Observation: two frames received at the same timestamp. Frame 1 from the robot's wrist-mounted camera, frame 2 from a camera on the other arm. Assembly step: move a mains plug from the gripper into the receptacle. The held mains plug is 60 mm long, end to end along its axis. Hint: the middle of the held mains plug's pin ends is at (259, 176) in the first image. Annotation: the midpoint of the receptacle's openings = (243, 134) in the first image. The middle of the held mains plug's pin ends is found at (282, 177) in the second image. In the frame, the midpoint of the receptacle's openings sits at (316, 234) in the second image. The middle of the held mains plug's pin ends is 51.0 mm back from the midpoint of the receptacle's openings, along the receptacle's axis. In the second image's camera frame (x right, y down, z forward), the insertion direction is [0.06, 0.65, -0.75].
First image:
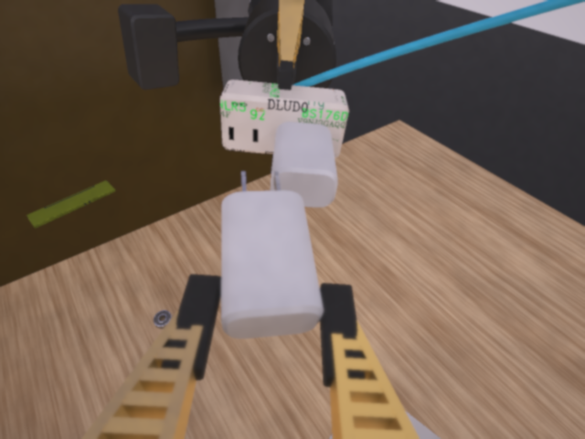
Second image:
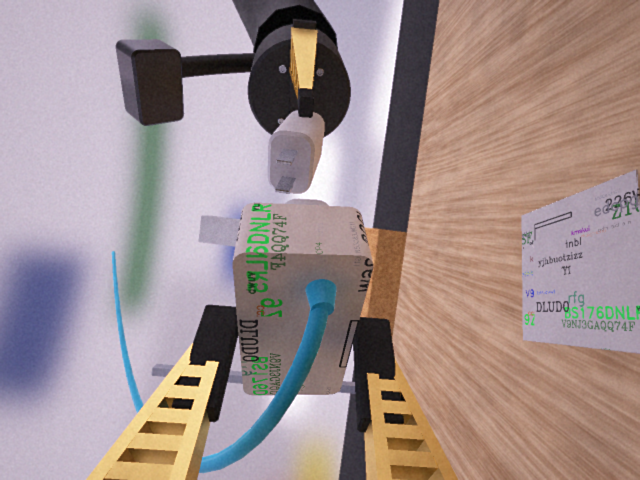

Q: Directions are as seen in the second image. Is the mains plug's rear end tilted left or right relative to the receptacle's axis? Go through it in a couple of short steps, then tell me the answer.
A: Leading end at (282, 177)
50 mm back along its center line: (302, 142)
If it were straight, that would be at (284, 126)
The difference has a component of 17.0 px right
At about 1.93 px/mm, that's 17.0 / 1.93 = 8.8 mm
Its rear end leans asin(8.8 / 50) = 10° that way, so its leading end points left
Answer: right

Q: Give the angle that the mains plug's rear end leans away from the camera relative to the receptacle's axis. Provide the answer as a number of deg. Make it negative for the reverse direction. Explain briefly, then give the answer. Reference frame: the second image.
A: Leading end at (282, 177)
50 mm back along its center line: (302, 142)
If it were straight, that would be at (284, 126)
The difference has a component of 15.2 px away from the camera
At about 1.82 px/mm, that's 15.2 / 1.82 = 8.4 mm
Its rear end leans asin(8.4 / 50) = 10° that way, so its leading end points toward the camera
Answer: 10

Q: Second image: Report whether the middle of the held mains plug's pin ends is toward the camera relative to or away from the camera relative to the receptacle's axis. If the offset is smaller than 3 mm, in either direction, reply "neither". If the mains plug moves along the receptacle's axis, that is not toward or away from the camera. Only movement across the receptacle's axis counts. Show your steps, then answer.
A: The second image: leading end at (282, 177), receptacle at (316, 234)
The first image: leading end at (259, 176), receptacle at (243, 134)
Let g be the gap along the axis, d the offset away from the second image's camera, and s the offset to the right in the second image
s ≈ -11.0 mm
In the second image it looks 24.4 mm out along the axis: 0.65 g - 0.76 d - 0.06 s = 24.4
In the first image it looks 10.1 mm across the axis (right is positive): 0.99 d + 0.17 s = 10.1
Solving: g = 50.7 mm, d = 12.1 mm
Answer: away

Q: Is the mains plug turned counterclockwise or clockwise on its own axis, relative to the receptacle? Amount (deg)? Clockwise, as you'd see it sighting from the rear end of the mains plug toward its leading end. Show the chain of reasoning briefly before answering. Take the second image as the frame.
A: Across its leading end, its midline runs from (275, 176) to (290, 178)
Matched to the receptacle, that would run from (275, 176) to (290, 178)
So it's rolled about 0°
Answer: 0 degrees

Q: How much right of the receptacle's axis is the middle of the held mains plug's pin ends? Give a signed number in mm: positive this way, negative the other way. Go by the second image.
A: -11.0

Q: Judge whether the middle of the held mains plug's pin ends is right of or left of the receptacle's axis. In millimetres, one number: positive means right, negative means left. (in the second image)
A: -11.0

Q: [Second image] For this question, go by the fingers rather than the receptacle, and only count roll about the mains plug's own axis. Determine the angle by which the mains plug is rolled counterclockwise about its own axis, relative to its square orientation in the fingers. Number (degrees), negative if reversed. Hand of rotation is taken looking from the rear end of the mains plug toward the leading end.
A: -1
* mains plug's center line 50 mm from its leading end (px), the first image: (270, 294)
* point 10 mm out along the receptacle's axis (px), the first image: (241, 144)
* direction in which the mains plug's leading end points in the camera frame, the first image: [-0.12, -0.80, 0.59]
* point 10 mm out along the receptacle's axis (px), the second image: (315, 213)
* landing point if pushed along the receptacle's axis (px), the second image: (279, 266)
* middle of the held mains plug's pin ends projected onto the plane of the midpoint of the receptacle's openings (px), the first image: (268, 118)
